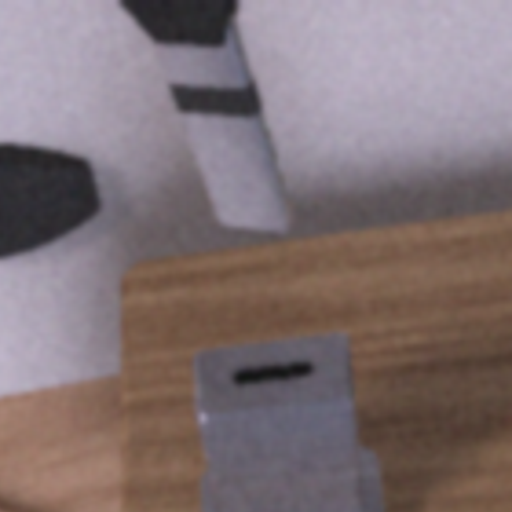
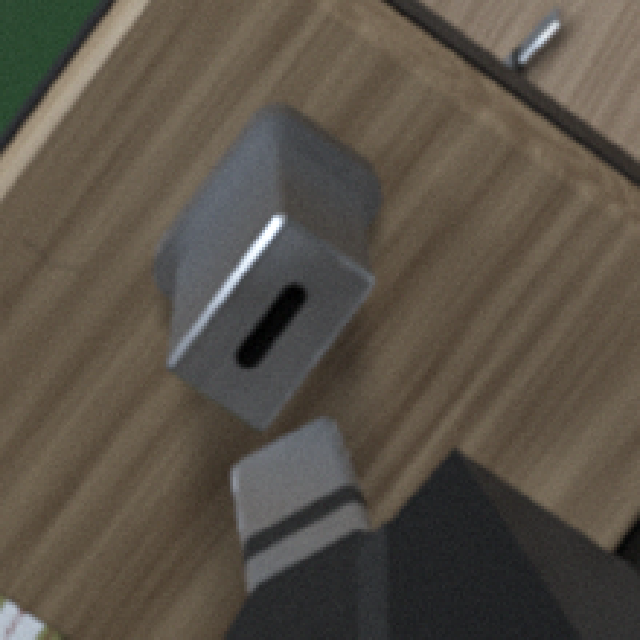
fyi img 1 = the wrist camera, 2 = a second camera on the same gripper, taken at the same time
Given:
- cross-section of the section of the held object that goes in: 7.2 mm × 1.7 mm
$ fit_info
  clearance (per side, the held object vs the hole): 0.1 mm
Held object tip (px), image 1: (257, 220)
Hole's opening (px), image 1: (272, 373)
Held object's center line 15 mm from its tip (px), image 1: (199, 47)
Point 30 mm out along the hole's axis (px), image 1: (225, 44)
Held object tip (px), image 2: (285, 451)
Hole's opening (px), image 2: (271, 326)
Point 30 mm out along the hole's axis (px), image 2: (279, 590)
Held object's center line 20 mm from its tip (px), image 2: (324, 613)
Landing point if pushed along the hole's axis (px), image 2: (280, 340)
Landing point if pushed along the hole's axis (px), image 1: (277, 362)
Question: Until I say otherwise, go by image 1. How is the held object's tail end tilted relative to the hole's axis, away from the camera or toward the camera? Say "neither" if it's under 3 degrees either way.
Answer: neither
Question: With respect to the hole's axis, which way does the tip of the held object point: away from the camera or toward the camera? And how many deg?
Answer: Away, 1 degree
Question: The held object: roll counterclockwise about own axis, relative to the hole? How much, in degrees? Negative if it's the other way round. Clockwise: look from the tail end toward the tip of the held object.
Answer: -29
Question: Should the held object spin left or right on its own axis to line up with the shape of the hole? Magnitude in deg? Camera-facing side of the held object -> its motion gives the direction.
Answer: Right, 29 degrees
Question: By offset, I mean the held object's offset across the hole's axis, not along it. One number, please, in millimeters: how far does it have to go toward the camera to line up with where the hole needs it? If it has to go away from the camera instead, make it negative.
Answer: +1.2 mm
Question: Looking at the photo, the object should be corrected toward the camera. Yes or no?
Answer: Yes
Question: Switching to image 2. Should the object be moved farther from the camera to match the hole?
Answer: No
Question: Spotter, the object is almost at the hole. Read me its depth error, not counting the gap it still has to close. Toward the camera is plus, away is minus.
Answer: -1.1 mm
